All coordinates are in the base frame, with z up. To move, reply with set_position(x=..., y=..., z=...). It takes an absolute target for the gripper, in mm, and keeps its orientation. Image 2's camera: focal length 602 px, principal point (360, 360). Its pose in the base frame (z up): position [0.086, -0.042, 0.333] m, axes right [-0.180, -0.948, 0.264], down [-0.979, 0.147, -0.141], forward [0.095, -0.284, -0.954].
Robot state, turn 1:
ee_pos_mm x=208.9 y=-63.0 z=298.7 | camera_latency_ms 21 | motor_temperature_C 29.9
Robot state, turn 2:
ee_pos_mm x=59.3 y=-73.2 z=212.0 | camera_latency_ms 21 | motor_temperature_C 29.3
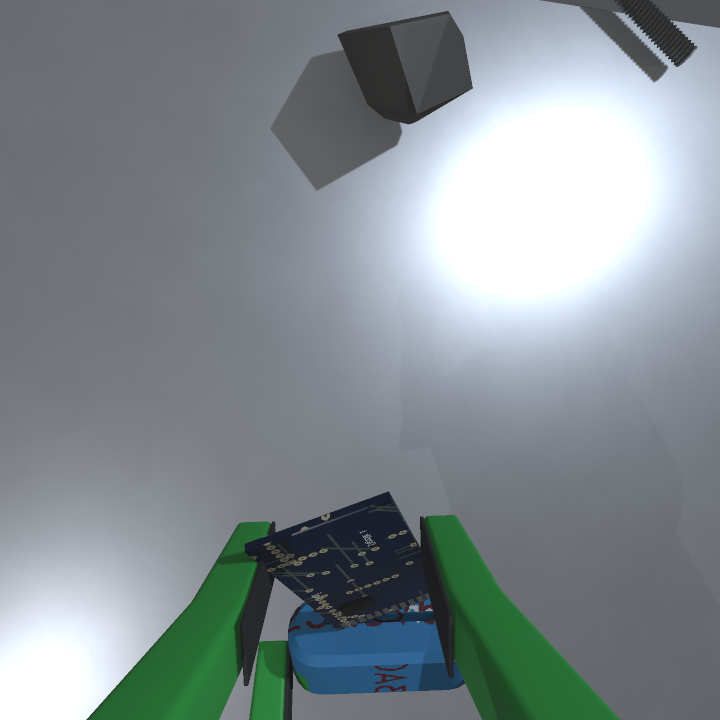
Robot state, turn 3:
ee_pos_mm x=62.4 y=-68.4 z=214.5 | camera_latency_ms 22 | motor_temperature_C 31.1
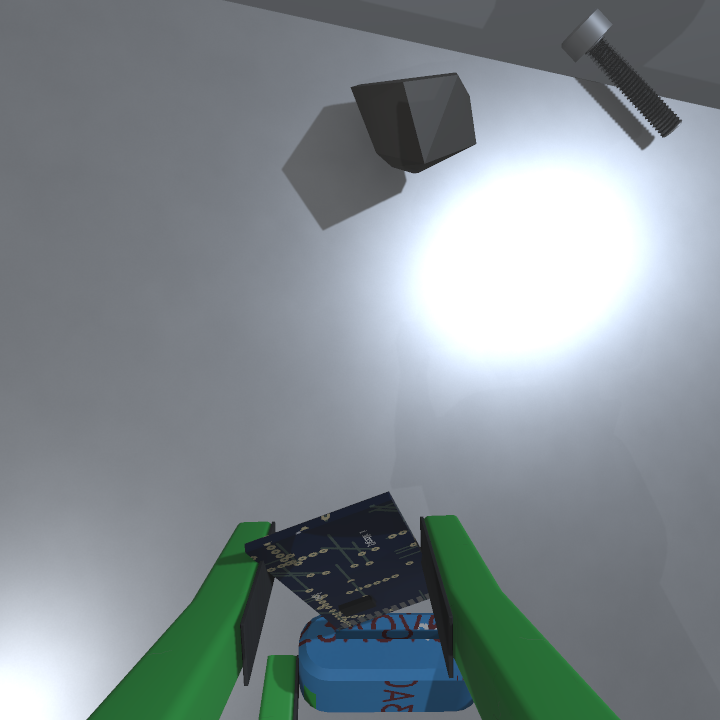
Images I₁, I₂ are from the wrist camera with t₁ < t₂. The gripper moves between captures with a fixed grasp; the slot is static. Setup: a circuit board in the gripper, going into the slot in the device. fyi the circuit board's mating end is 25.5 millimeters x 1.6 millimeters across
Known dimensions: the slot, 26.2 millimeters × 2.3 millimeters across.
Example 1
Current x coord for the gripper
62.4
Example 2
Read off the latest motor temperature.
31.1 C
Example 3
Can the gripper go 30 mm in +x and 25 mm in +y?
set_position(x=92.4, y=-43.4, z=214.5)
